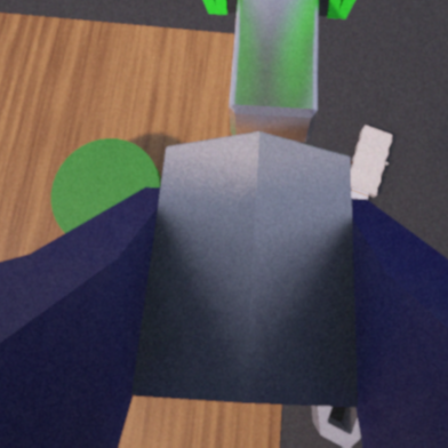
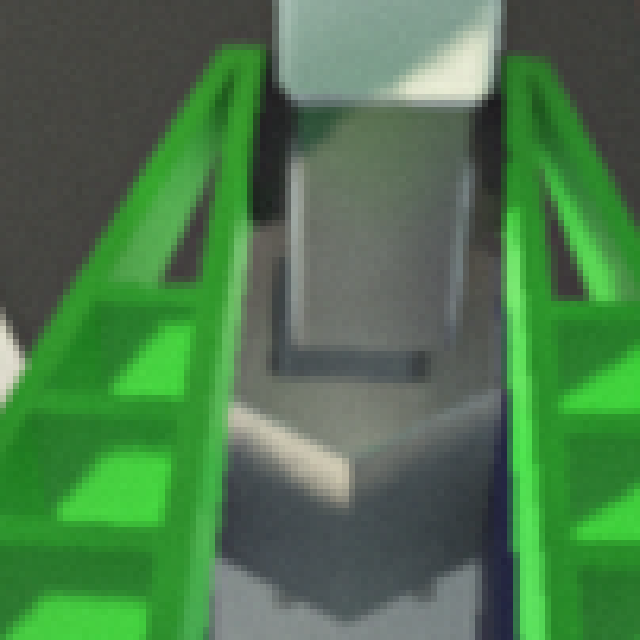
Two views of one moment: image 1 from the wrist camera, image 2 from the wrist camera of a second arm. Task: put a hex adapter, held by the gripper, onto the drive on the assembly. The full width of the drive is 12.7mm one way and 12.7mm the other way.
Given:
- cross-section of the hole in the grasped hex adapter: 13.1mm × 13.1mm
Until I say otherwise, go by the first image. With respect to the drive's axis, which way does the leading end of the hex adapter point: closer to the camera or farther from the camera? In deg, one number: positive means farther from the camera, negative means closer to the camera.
2.4
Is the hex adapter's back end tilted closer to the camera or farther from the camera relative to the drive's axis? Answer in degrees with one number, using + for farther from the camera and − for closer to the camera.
-2.4
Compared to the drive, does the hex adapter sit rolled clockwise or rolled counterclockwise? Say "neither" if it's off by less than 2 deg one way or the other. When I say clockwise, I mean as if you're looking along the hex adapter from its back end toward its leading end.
neither
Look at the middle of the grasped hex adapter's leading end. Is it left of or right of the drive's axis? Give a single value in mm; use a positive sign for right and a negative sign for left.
-1.8
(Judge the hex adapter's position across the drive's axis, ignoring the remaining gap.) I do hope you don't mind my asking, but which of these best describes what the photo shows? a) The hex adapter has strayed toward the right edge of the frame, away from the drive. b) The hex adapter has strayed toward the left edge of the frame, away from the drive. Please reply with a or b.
b
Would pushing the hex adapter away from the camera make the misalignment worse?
Yes
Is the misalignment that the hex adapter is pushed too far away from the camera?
Yes
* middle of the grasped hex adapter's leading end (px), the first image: [257, 167]
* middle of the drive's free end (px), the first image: [271, 128]
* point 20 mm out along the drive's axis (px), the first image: [265, 271]
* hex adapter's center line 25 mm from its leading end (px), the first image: [246, 362]
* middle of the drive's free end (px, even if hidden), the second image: [373, 291]
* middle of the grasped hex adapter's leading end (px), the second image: [350, 317]
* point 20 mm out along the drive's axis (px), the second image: [368, 418]
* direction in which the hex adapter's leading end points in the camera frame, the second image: [0.05, -0.74, -0.68]
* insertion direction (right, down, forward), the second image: [0.06, -0.71, -0.71]
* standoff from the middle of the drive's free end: 5.6 mm
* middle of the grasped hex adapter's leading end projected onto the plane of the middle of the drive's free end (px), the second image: [351, 279]
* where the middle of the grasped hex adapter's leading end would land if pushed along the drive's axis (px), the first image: [259, 130]
